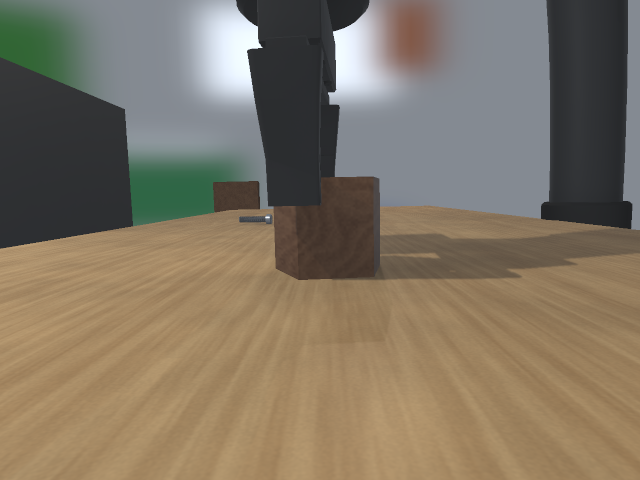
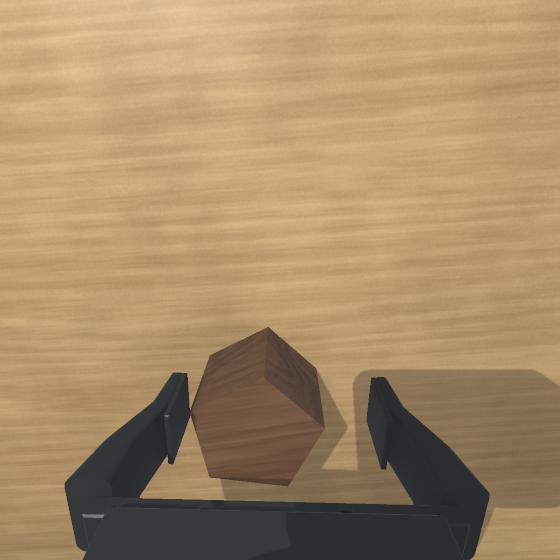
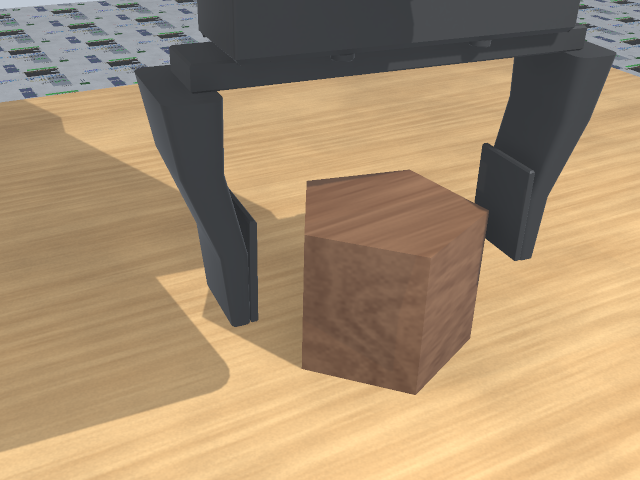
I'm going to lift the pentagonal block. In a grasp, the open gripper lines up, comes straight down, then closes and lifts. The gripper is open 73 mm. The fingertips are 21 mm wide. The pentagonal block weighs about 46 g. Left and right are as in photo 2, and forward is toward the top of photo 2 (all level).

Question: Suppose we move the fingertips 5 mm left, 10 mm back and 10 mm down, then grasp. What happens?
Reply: It's held firmly, and lifts cleanly.

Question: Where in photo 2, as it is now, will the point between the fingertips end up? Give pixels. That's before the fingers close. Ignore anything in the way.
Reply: (266, 401)

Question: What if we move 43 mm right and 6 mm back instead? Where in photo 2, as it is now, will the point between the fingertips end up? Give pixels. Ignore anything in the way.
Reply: (381, 410)

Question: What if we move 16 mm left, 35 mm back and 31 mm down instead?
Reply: (249, 417)

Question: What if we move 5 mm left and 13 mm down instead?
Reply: (267, 378)

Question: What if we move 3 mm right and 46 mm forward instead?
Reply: (286, 291)

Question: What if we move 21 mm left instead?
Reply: (226, 396)

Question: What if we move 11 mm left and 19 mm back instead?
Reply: (252, 435)

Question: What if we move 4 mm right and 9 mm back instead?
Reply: (287, 414)
